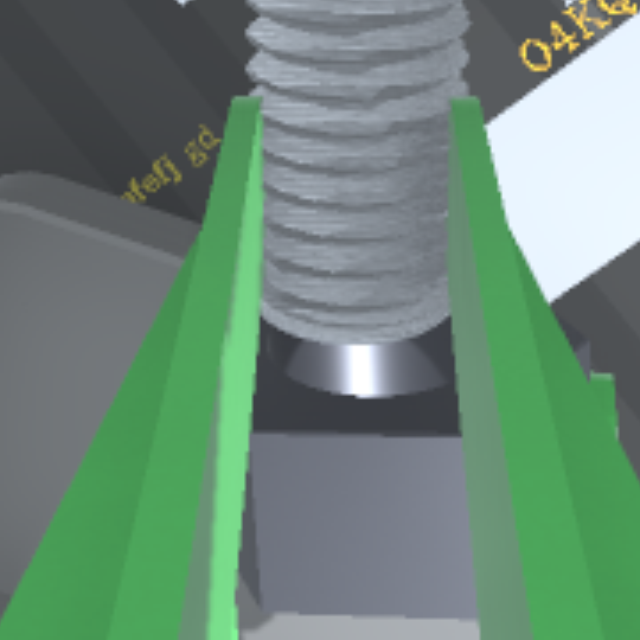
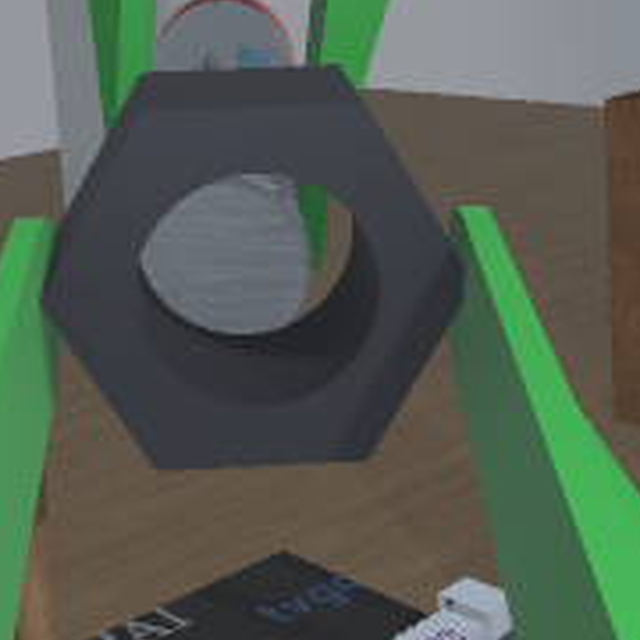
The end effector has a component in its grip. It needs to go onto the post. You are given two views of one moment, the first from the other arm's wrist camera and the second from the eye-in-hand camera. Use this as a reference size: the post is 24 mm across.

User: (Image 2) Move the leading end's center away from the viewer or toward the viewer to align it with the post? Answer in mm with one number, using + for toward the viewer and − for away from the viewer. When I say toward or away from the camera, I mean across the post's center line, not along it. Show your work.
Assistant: Image 2: leading end at (244, 232), post at (213, 273)
Image 1: leading end at (381, 335), post at (353, 297)
Let g be the gap along the axis, d the offset away from image 2's camera, and s the offset to the right in image 2
s ≈ 3.4 mm
In image 2 it looks -4.9 mm out along the axis: 0.33 g + 0.94 d - 0.03 s = -4.9
In image 1 it looks 4.0 mm out along the axis: 0.89 g - 0.45 d + 0.03 s = 4.0
Solving: g = 1.5 mm, d = -5.6 mm
=> -5.6
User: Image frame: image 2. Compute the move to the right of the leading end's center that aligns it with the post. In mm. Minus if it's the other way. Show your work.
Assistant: Leading end at (244, 232), post at (213, 273)
Gap along the axis ≈ 1.6 mm
Pushed straight on, it lands at (244, 228)
Its miss has a component of 29.6 px to the right
Scale that way ≈ 8.59 px/mm
Offset = 29.6 / 8.59 = 3.4 mm
=> -3.4
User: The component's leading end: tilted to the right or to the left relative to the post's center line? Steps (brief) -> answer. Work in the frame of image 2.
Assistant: Leading end at (244, 232)
20 mm back along its center line: (257, 291)
If it were straight, that would be at (245, 292)
The difference has a component of 12.6 px to the right
At about 9.85 px/mm, that's 12.6 / 9.85 = 1.3 mm
Its rear end leans asin(1.3 / 20) = 4° that way, so its leading end points to the left
=> left
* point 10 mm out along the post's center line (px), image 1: (352, 377)
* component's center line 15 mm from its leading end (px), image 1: (387, 458)
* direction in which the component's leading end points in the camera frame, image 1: [-0.05, -0.97, -0.26]
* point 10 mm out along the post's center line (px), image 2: (212, 303)
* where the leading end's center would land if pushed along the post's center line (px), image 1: (382, 322)
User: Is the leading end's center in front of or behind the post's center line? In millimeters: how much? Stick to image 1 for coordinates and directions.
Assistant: in front, 5.8 mm
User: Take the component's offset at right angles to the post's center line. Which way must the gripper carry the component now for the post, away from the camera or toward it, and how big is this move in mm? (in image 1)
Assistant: Away from the camera, 5.8 mm.
